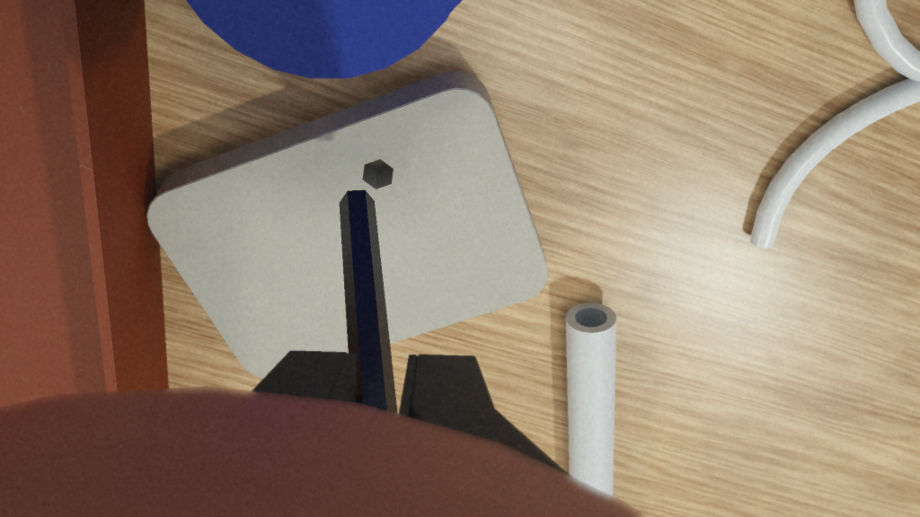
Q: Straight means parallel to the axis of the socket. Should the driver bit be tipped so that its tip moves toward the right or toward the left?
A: Its tip should move toward the right.
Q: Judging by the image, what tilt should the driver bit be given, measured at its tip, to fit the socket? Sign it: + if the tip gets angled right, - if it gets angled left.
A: 8°
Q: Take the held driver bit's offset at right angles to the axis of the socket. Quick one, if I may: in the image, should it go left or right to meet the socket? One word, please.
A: right
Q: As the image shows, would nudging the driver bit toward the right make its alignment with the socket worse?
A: No
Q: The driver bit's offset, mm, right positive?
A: -4.0 mm
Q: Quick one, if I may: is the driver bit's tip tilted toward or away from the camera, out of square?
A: Toward
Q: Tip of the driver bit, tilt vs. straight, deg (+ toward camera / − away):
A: 13°
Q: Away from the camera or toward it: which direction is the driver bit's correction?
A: Away from the camera.
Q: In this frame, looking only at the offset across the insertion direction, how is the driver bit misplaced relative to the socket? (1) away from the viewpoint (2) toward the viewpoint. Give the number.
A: 2
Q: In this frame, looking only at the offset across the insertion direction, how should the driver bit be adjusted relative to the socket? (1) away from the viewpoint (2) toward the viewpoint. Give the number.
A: 1
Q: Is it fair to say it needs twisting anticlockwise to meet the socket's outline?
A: Yes
